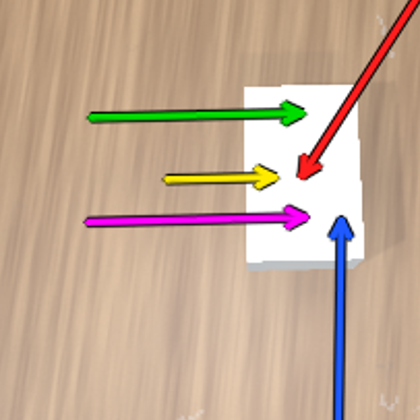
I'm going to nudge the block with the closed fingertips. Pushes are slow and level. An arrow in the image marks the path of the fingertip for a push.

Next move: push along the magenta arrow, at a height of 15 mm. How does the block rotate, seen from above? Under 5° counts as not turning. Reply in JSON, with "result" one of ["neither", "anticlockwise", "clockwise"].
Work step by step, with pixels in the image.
The push goes from (88, 222) to (304, 217).
In the image, it goes mostly right.
The center of mass is at (300, 180). Projected to the push's height, it's at (301, 176).
The push's line passes below the center of mass.
Pushing right, below the center of mass, turns it counterclockwise.
Answer: {"result": "anticlockwise"}
